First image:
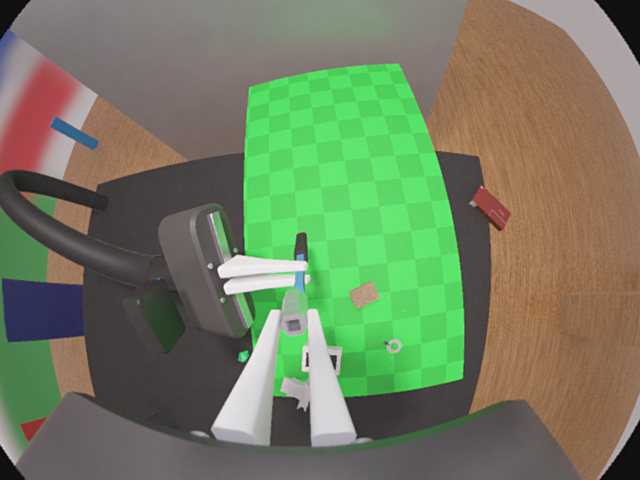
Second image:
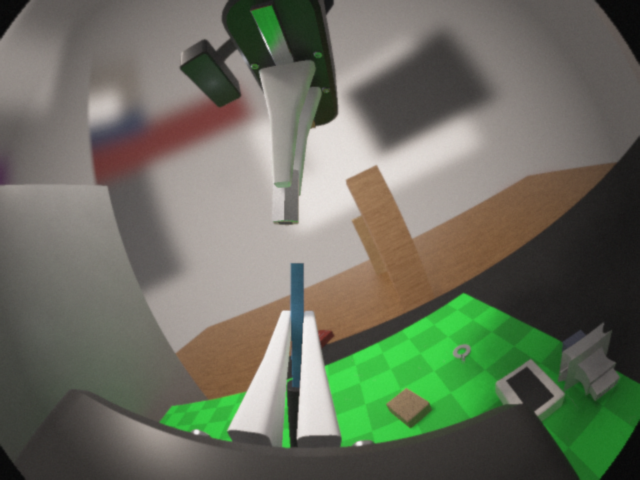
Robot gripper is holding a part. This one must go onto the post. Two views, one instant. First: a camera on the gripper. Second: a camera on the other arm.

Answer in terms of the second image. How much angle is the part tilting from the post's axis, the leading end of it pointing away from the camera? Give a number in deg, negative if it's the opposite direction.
0
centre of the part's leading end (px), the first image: (295, 298)
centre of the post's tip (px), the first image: (299, 291)
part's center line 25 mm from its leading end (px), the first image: (293, 323)
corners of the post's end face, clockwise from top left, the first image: (293, 287), (303, 286), (304, 294), (295, 295)
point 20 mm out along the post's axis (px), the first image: (298, 306)
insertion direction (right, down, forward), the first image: [-0.03, -0.28, 0.96]
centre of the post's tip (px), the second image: (297, 262)
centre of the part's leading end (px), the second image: (285, 223)
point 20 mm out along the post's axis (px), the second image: (297, 222)
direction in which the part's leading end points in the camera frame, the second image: [0.00, 1.00, -0.09]
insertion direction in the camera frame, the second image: [0.00, 1.00, -0.09]
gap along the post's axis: 19.5 mm
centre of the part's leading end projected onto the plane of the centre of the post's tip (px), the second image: (285, 262)
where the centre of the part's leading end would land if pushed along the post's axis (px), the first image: (296, 283)
